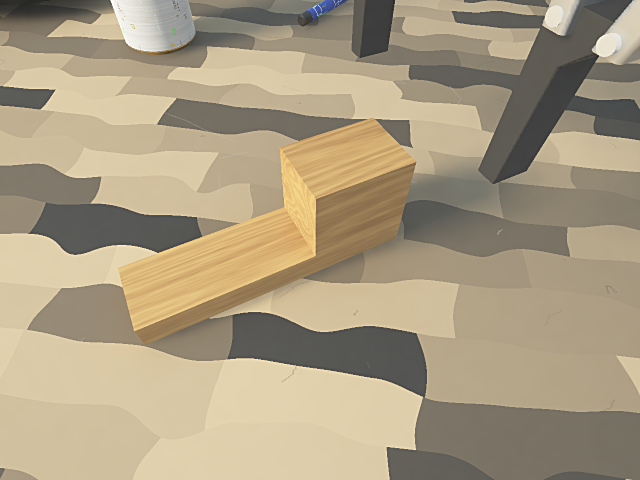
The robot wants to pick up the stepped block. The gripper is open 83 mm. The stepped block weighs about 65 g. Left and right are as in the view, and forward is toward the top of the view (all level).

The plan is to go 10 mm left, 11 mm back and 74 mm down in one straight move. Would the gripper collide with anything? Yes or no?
Yes
